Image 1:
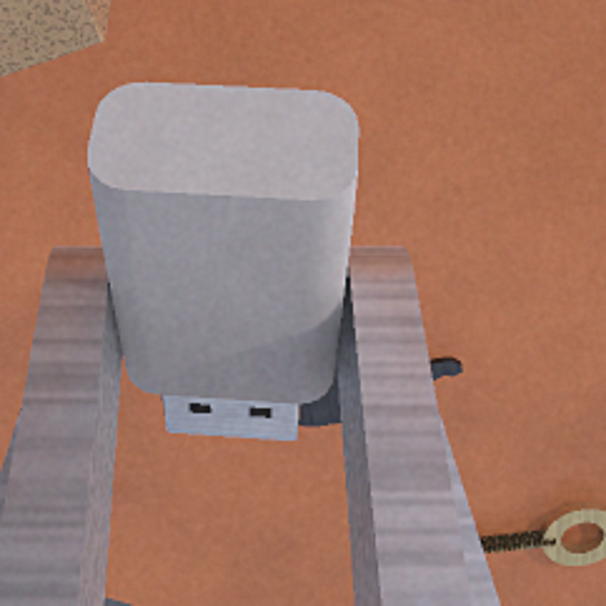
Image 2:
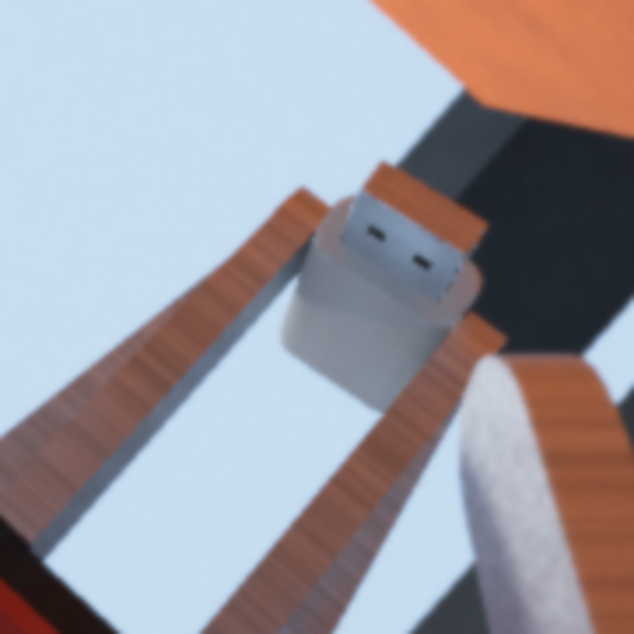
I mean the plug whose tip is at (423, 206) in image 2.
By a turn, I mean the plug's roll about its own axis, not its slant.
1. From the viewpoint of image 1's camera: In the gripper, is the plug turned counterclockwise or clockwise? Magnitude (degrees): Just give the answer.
5° clockwise
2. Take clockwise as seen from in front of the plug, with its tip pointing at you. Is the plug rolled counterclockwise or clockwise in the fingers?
Counterclockwise
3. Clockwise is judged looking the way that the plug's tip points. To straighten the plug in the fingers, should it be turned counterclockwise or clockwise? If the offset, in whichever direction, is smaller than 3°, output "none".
Counterclockwise
